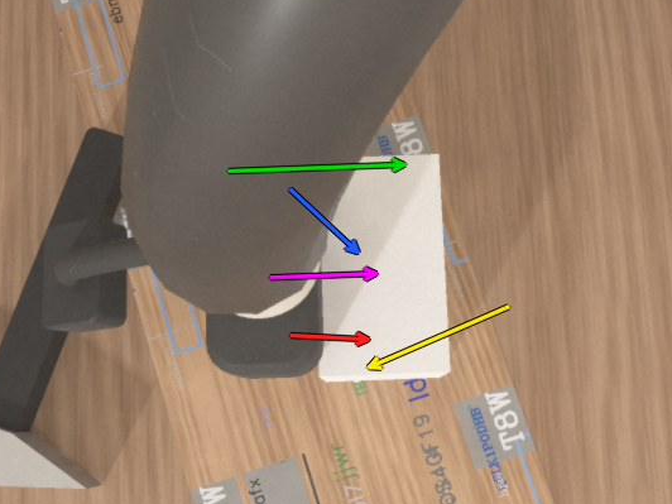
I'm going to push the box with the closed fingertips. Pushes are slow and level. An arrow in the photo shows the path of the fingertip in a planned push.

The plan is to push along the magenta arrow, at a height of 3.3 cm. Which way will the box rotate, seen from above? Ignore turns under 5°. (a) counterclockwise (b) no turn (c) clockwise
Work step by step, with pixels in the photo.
The push goes from (270, 277) to (375, 273).
In the photo, it goes mostly right.
The center of mass is at (379, 273).
The push's line passes through the center of mass.
Pushing right, through the center of mass, slides it with almost no turn.
Answer: b
